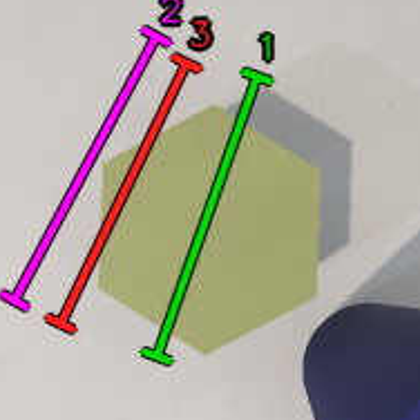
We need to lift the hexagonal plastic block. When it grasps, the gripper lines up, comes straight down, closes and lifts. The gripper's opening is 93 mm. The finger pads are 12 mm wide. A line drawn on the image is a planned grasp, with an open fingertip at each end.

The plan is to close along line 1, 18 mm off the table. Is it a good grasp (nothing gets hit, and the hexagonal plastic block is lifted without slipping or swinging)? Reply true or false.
true
